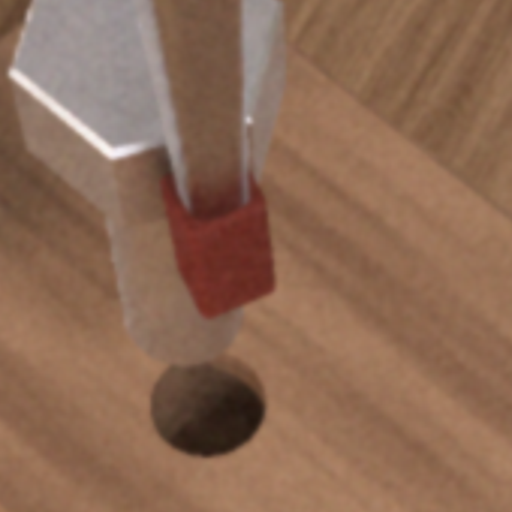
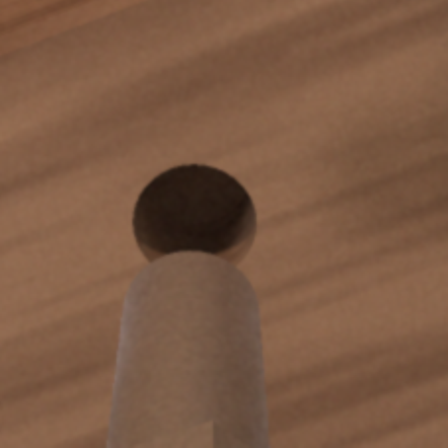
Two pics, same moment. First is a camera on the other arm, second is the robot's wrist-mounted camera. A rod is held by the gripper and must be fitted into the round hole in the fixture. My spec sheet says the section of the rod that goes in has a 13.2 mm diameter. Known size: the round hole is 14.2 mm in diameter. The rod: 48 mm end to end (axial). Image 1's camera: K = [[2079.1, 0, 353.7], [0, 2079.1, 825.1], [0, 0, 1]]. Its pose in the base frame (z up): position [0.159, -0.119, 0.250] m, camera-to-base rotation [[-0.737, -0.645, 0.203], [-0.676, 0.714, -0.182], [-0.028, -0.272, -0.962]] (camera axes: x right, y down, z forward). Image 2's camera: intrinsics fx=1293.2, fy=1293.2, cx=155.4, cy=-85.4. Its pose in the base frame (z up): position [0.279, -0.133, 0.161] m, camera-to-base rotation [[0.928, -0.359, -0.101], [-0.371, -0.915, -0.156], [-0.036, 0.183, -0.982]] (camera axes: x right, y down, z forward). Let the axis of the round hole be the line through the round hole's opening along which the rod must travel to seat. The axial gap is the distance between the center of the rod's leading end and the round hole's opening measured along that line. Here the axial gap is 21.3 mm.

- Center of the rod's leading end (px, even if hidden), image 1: (184, 318)
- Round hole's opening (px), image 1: (208, 403)
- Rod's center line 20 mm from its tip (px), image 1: (171, 216)
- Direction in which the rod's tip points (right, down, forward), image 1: [-0.01, 0.29, 0.96]
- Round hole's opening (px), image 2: (194, 223)
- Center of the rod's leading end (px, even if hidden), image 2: (191, 307)
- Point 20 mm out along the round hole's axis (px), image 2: (193, 307)
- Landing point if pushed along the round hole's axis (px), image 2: (193, 216)
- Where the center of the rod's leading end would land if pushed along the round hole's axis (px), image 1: (203, 407)
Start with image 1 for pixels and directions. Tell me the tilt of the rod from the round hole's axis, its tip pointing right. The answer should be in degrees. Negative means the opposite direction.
-2
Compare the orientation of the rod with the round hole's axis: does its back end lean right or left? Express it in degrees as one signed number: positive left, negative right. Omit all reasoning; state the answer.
-2
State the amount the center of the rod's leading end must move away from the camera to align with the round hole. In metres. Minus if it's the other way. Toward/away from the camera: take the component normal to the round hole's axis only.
0.0004
